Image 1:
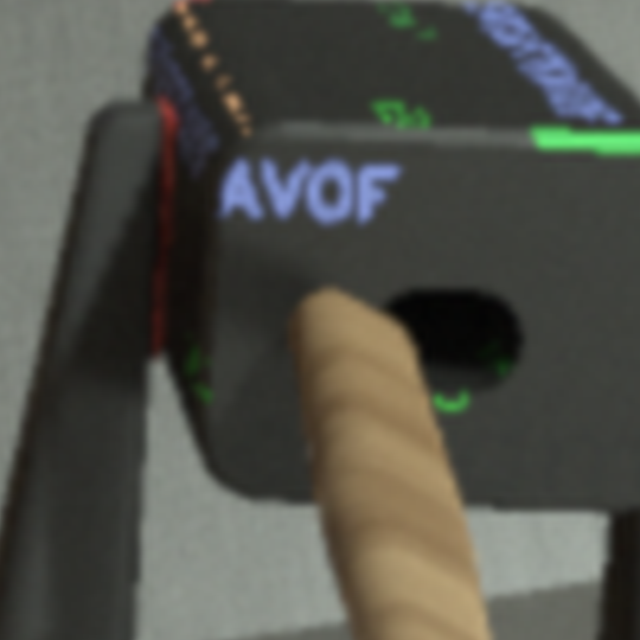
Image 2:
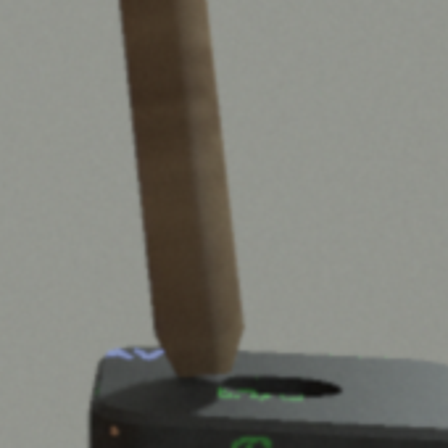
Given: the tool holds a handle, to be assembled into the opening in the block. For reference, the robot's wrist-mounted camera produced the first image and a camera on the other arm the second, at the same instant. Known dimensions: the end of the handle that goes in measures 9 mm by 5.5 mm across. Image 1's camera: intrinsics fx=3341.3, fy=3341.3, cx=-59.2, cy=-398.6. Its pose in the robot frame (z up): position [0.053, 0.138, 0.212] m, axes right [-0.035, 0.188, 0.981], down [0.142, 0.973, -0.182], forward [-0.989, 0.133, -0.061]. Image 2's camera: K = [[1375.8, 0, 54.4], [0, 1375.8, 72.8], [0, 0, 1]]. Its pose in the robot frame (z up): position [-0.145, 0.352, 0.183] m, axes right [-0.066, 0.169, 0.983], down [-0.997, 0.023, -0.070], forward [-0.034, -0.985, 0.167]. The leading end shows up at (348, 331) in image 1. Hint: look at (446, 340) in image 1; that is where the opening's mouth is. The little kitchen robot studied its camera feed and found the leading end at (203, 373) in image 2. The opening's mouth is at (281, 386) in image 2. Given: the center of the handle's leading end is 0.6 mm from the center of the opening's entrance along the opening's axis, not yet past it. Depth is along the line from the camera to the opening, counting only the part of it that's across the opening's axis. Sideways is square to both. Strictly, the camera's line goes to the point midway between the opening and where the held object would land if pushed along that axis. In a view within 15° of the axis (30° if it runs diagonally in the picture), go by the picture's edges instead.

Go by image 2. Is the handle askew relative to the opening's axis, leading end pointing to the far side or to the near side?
Near side
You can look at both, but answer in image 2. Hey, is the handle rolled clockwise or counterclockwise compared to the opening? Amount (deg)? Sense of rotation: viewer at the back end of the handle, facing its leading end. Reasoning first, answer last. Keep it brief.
Across its leading end, its midline runs from (178, 374) to (229, 372)
Matched to the opening, that would run from (175, 376) to (231, 371)
So it's rolled about 26° clockwise
Answer: Clockwise, 26 degrees
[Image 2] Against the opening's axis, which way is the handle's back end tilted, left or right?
Left
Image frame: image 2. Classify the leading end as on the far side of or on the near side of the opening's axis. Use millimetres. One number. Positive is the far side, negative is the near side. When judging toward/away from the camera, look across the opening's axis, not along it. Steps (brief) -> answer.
Image 2: leading end at (203, 373), opening at (281, 386)
Image 1: leading end at (348, 331), opening at (446, 340)
Let g be the gap along the axis, d the offset away from image 2's camera, and s the offset to the right in image 2
s ≈ -7.4 mm
In image 2 it looks 0.6 mm out along the axis: 0.97 g + 0.23 d + 0.01 s = 0.6
In image 1 it looks -4.1 mm out along the axis: 0.39 g - 0.72 d + 0.57 s = -4.1
Solving: g = 0.7 mm, d = 0.2 mm
Answer: 0.2
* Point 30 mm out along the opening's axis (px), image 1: (546, 502)
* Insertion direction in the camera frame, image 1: [-0.06, -0.12, 0.99]
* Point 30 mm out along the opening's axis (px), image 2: (292, 68)
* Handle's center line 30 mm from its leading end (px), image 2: (169, 62)
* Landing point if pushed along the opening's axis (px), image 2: (203, 380)
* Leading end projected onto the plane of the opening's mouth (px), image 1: (346, 328)
